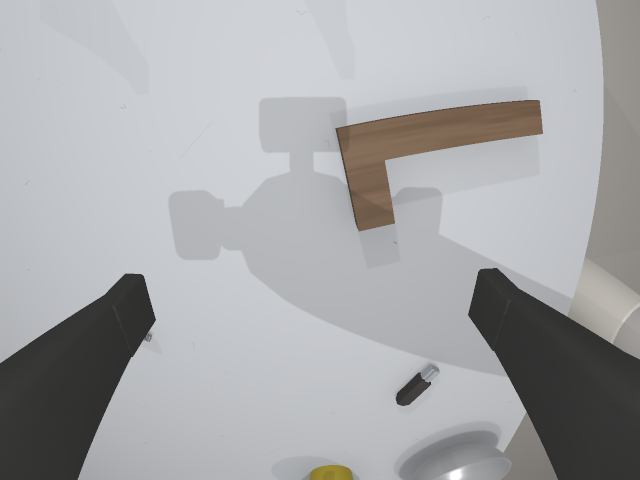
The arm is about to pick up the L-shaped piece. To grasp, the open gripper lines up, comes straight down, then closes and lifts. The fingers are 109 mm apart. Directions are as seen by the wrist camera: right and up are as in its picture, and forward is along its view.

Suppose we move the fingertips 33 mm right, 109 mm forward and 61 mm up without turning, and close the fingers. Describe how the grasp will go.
It's held firmly, and lifts cleanly.

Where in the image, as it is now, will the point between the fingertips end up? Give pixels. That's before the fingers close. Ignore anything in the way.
(365, 174)

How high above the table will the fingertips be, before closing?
9 mm
